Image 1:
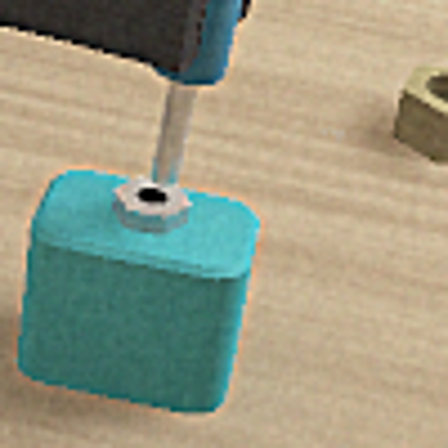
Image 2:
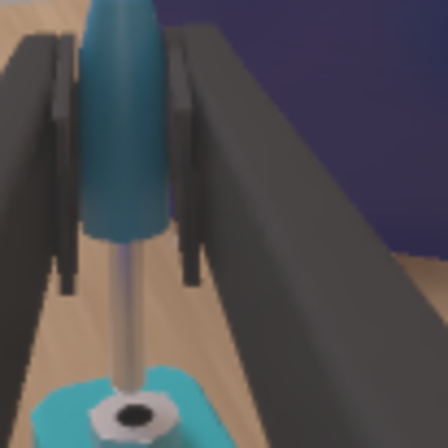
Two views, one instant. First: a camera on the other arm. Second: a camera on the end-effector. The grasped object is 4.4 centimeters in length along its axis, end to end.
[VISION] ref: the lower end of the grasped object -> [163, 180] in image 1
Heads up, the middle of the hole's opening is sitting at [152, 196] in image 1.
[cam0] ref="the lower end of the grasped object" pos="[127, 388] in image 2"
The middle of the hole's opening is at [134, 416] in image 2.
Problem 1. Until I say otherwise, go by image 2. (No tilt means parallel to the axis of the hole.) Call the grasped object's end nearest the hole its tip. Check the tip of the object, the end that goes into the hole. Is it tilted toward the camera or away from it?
Toward the camera
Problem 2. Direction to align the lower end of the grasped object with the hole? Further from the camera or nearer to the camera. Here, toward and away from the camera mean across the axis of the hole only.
nearer
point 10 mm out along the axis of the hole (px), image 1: [161, 132]
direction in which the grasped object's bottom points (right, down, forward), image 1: [-0.17, 0.83, 0.53]
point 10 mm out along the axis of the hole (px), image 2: [130, 327]
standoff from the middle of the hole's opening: 2.6 mm
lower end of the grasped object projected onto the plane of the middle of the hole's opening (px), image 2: [128, 410]
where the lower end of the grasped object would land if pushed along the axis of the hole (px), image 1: [161, 197]
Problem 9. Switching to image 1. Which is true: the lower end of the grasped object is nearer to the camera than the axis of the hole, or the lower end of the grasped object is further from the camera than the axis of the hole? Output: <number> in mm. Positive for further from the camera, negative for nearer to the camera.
+0.2
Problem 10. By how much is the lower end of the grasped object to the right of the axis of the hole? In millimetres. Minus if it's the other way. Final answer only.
+1.2
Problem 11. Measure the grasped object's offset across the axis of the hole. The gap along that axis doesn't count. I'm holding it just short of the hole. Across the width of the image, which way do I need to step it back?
To the left.
